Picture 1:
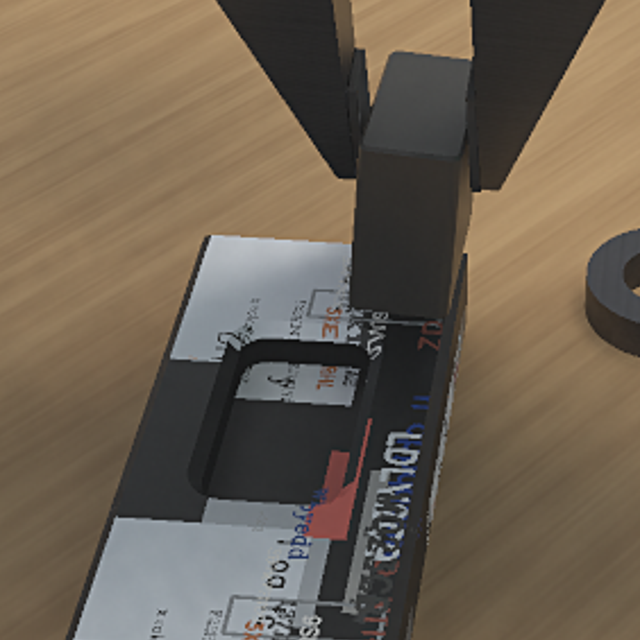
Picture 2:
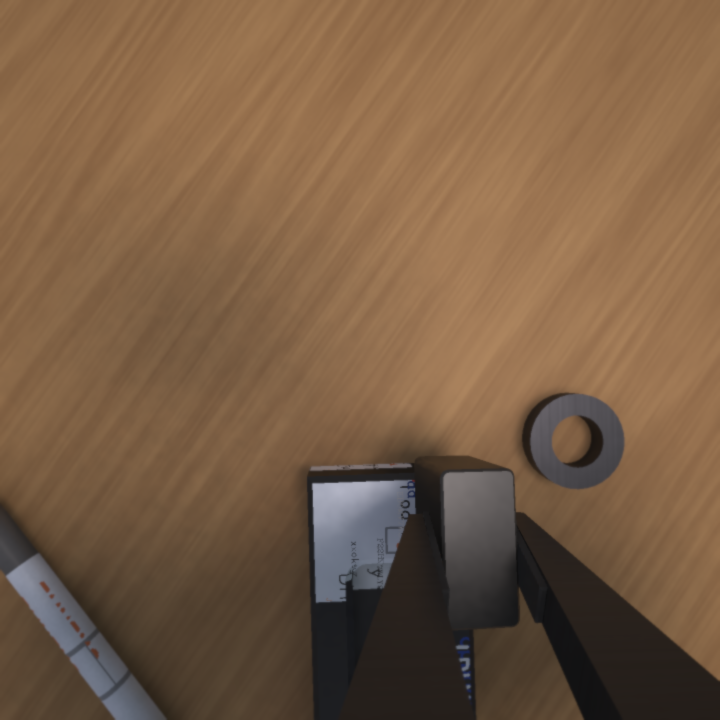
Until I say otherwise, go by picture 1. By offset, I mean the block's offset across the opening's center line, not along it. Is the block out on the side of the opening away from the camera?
Yes
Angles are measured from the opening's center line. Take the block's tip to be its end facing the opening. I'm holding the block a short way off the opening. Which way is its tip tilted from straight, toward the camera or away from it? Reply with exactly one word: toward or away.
toward
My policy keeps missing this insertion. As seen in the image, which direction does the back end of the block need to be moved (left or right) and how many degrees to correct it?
Left, 4 degrees
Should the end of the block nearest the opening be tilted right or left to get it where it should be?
right
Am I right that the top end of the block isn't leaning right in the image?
No
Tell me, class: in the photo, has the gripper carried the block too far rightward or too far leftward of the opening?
It has carried it too far rightward.
